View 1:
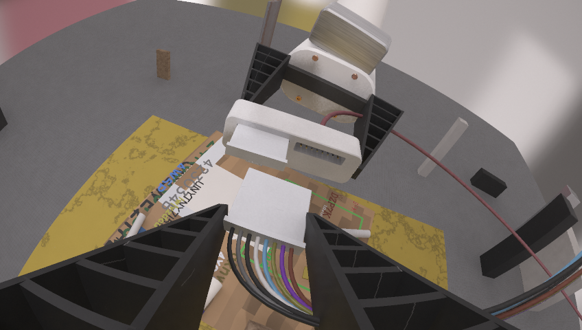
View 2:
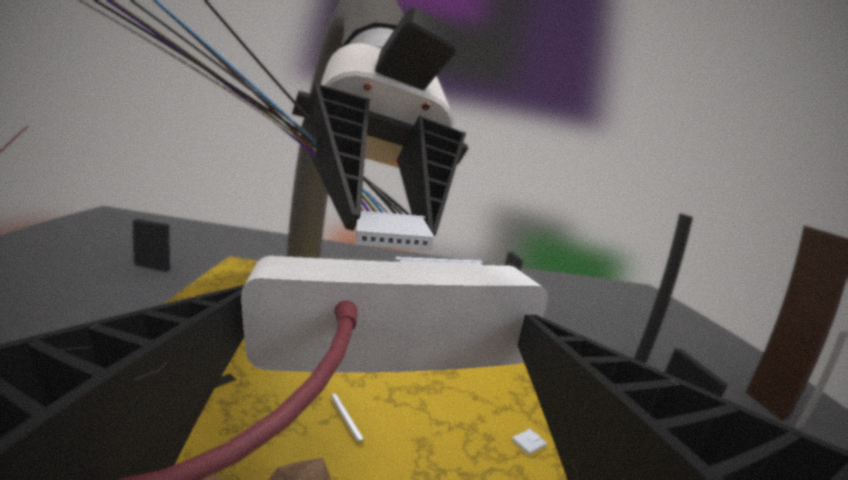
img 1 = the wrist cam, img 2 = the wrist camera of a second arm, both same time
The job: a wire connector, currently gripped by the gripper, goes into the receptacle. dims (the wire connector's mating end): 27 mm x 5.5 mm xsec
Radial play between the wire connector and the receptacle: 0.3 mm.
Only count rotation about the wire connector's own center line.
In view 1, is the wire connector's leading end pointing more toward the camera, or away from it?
away
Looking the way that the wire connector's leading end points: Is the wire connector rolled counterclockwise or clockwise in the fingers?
clockwise
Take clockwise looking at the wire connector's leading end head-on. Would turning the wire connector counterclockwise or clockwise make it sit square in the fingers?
clockwise
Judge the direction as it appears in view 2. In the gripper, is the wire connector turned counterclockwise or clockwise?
counterclockwise
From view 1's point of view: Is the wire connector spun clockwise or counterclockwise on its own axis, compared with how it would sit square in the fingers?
clockwise
